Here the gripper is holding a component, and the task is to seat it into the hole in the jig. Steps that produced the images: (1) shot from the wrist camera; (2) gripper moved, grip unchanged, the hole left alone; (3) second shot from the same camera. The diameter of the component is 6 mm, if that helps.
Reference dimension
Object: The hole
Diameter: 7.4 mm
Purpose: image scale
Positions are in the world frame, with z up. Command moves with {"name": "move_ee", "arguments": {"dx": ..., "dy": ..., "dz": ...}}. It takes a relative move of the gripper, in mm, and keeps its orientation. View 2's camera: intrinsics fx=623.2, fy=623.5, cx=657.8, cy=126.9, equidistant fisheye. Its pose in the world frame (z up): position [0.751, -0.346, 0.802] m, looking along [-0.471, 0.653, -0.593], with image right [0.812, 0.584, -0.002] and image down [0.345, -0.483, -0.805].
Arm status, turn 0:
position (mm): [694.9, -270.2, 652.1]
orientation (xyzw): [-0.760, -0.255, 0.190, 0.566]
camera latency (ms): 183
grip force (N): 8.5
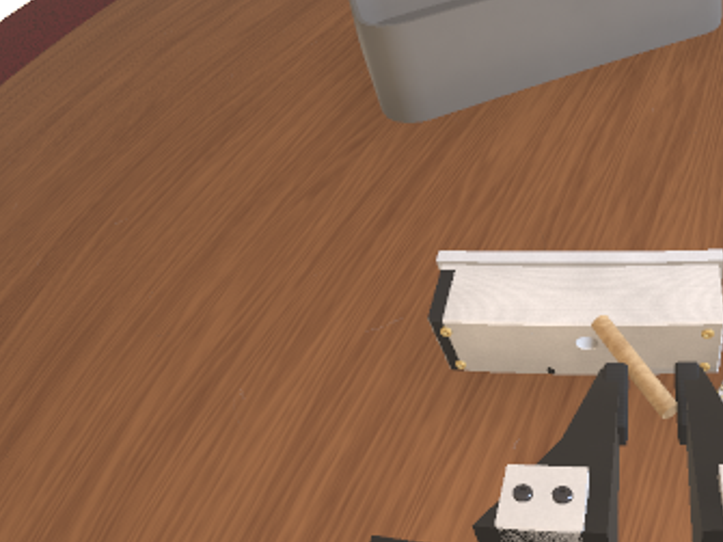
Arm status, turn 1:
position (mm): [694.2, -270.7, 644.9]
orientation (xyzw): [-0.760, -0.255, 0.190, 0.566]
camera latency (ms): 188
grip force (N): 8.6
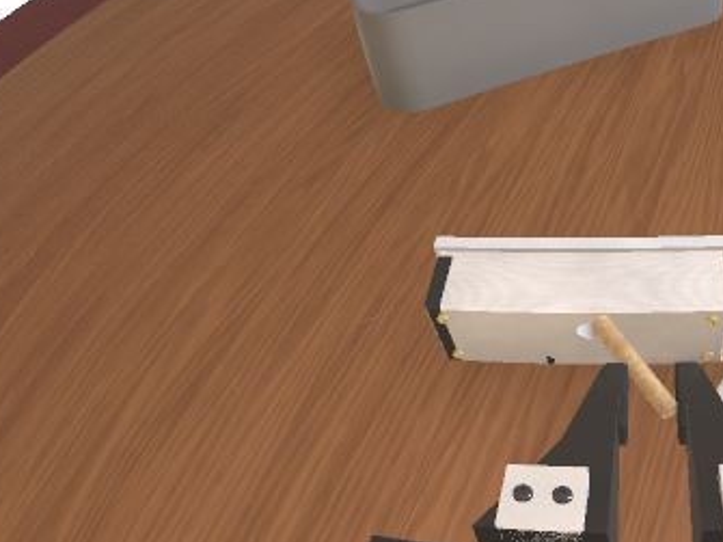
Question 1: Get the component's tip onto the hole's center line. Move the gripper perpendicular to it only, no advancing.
{"name": "move_ee", "arguments": {"dx": -3.8, "dy": -2.9, "dz": -11.0}}

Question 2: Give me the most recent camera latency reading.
188 ms
